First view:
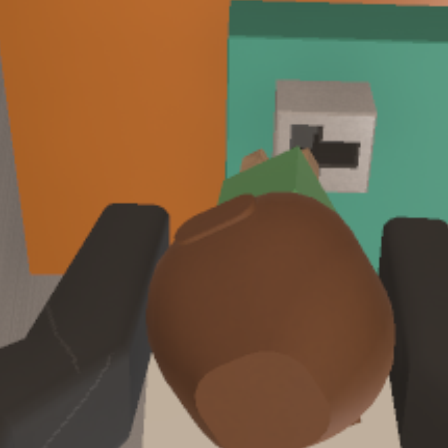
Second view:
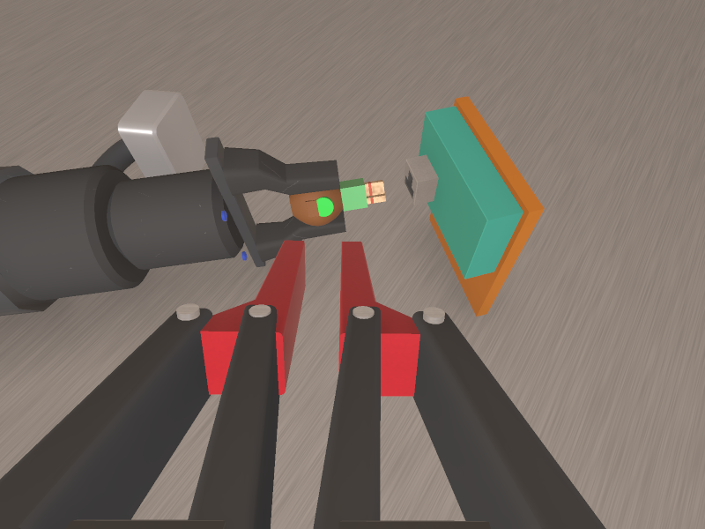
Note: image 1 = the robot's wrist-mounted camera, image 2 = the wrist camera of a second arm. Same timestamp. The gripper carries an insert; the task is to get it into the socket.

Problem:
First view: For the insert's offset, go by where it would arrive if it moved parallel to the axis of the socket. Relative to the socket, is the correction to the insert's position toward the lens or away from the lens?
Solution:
Away from the lens
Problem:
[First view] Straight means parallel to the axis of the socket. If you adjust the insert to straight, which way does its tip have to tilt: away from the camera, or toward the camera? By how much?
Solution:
Toward the camera, 9.5 degrees
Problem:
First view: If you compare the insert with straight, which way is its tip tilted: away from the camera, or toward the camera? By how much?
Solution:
Away from the camera, 9.5 degrees
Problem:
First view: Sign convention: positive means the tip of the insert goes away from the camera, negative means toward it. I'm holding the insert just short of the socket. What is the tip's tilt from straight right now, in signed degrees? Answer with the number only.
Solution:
9.5
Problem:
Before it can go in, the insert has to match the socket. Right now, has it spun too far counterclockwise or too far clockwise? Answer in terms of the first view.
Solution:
counterclockwise
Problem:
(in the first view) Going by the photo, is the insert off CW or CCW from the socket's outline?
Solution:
It's off 31.0° CCW.
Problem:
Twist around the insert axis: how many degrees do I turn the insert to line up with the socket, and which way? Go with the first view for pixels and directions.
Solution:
31.0°, clockwise
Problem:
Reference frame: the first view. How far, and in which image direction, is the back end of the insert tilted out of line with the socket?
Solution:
3.7° to the left
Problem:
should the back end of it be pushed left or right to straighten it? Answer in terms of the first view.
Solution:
right
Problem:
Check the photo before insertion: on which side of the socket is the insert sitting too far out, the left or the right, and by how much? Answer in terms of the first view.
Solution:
The left, 6.4 mm
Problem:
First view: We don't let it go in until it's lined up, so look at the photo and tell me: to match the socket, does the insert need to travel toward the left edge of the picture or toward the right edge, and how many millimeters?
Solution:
Toward the right edge, 6.4 mm
